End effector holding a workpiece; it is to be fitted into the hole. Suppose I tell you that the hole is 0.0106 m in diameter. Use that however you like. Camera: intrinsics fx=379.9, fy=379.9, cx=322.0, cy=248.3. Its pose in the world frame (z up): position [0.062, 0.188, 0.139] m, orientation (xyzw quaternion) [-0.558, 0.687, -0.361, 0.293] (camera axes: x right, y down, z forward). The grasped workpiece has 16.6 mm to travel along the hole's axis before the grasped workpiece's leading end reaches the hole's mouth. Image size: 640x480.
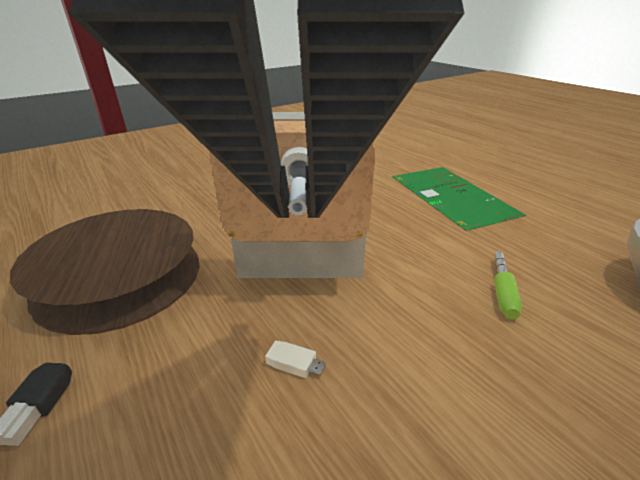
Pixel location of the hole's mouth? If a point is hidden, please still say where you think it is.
(299, 170)
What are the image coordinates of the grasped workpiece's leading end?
(299, 184)
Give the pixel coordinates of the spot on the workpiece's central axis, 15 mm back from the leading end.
(298, 199)
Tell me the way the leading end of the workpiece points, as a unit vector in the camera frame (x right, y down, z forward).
[-0.01, -0.57, 0.82]
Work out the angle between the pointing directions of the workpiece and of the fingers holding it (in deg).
55
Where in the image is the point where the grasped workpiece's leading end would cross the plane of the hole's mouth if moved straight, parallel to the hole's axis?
(301, 170)
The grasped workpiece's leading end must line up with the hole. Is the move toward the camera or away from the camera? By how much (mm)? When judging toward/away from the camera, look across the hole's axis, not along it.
0 mm
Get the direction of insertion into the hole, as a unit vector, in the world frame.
[0.98, -0.21, 0.00]
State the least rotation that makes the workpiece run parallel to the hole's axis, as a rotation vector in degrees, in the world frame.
[0, 0, -1]
